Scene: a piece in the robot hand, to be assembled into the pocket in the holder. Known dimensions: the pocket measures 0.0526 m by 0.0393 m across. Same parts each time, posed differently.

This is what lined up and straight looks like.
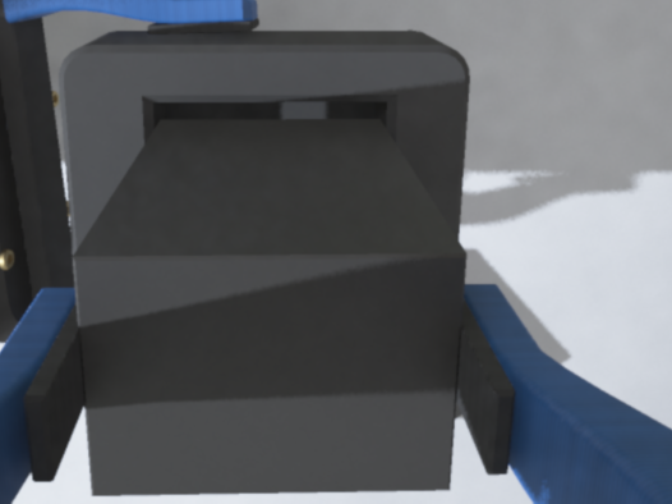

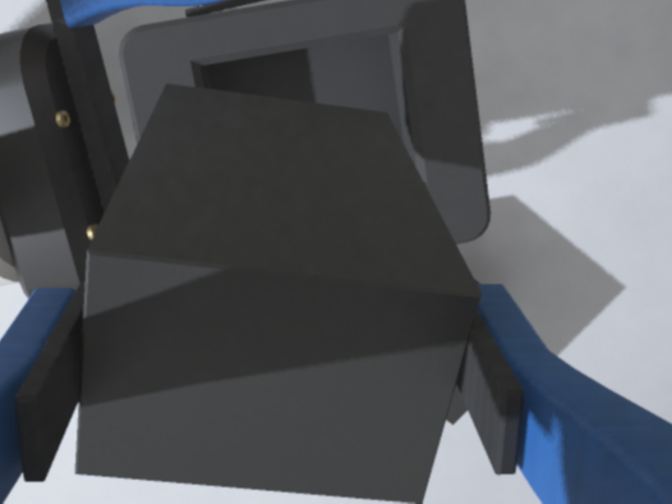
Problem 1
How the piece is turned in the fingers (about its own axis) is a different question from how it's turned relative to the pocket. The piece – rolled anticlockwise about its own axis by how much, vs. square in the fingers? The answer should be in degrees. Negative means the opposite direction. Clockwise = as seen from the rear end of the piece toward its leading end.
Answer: -8
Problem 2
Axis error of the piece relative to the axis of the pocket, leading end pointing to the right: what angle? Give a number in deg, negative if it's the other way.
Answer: -1
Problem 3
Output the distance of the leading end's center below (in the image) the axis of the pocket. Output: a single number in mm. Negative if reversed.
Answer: 5
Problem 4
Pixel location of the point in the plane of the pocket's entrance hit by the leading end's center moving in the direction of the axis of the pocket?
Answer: (269, 143)
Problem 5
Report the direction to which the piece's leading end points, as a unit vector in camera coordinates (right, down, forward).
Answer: [-0.03, -0.33, 0.94]
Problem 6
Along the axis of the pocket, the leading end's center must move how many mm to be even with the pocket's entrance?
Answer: Unclear when looking along the axis: roughly 18 to 37 mm. A look from the side would settle it.

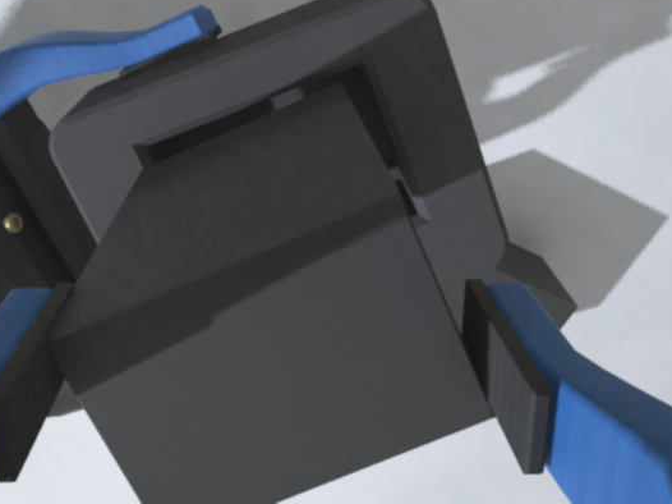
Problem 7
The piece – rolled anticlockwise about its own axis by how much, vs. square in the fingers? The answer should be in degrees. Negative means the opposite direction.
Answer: 24
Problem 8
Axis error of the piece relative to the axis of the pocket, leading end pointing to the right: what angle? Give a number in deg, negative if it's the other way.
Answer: 0
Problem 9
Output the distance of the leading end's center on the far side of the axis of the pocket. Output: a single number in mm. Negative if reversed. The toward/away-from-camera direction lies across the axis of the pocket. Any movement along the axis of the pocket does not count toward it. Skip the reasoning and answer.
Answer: 0
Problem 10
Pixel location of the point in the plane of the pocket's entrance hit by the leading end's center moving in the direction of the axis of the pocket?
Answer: (272, 187)
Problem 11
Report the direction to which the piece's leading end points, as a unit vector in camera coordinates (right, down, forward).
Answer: [-0.02, -0.24, 0.97]
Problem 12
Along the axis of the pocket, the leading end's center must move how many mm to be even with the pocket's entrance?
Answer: 4 mm

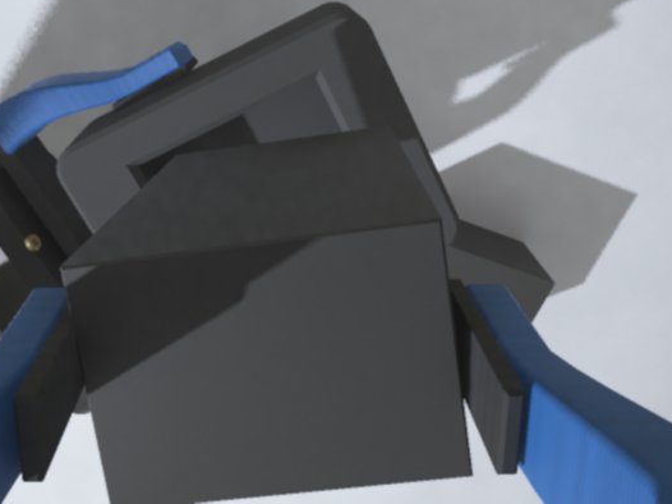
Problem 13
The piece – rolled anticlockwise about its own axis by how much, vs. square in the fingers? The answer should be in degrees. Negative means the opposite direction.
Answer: 9
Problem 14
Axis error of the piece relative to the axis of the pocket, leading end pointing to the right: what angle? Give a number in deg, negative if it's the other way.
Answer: 5
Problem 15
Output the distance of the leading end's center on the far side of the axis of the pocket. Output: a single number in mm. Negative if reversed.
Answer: -4
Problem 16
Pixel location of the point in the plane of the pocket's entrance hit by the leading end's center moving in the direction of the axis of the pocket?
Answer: (288, 171)
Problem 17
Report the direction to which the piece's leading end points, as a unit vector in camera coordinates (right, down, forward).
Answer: [0.06, -0.15, 0.99]
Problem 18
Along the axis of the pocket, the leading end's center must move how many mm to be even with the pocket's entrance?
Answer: 29 mm

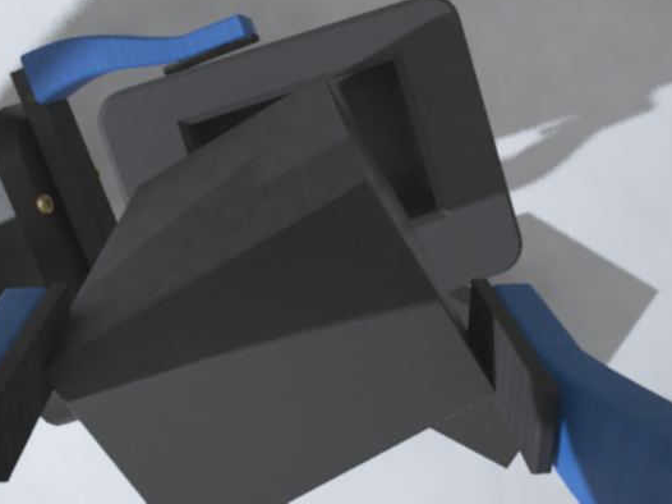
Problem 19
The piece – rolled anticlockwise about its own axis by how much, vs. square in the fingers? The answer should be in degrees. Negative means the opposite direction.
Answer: 32
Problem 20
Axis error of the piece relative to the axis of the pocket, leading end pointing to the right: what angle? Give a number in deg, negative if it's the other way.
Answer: 2
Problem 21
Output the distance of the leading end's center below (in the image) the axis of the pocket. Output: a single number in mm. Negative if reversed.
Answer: 3
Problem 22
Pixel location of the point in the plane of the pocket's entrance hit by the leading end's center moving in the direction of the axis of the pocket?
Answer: (268, 182)
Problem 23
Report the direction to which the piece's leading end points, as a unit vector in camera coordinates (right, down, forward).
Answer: [-0.02, -0.24, 0.97]
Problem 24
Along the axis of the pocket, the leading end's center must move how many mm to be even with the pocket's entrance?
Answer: Unclear when looking along the axis: roughly 2 to 19 mm. A look from the side would settle it.
